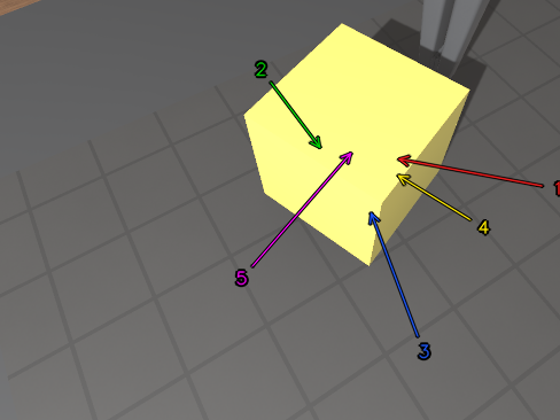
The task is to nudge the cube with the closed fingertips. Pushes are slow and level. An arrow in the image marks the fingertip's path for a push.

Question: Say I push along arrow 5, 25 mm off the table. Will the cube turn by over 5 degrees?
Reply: No
